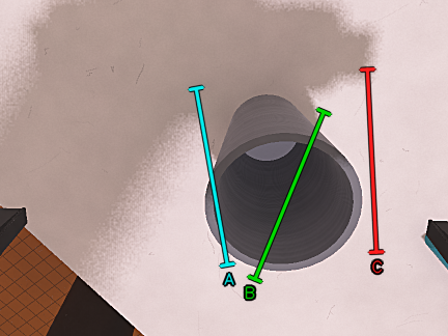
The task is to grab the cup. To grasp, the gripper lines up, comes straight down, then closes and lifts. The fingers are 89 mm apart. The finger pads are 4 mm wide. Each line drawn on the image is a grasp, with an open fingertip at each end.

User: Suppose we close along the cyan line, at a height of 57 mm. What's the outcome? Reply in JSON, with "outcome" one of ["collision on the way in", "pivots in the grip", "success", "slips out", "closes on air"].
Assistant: {"outcome": "slips out"}
